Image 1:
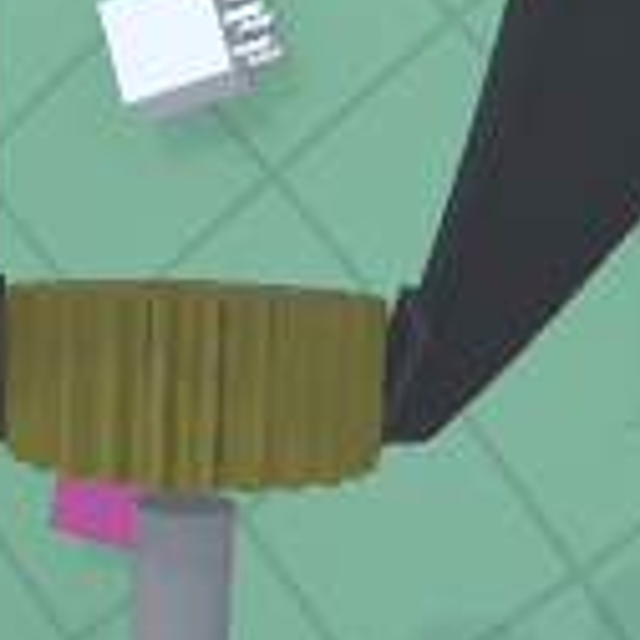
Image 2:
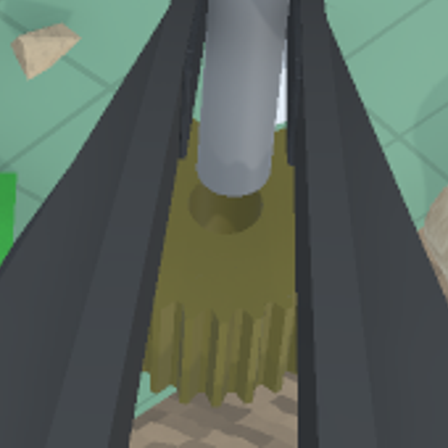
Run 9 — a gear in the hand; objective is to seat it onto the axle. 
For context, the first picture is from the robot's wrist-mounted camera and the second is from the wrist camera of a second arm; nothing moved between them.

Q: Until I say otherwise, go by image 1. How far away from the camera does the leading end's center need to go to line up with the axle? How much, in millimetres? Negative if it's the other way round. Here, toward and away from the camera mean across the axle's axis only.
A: 1.4
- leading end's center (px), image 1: [192, 449]
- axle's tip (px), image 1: [184, 503]
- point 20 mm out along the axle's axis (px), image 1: [190, 342]
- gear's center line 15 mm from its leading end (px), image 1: [196, 326]
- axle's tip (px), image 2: [233, 167]
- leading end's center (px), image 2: [225, 203]
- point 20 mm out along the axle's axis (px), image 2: [226, 250]
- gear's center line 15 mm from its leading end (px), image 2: [220, 264]
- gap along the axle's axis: 7.0 mm
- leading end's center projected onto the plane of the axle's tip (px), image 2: [228, 172]
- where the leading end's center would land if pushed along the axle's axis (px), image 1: [190, 506]
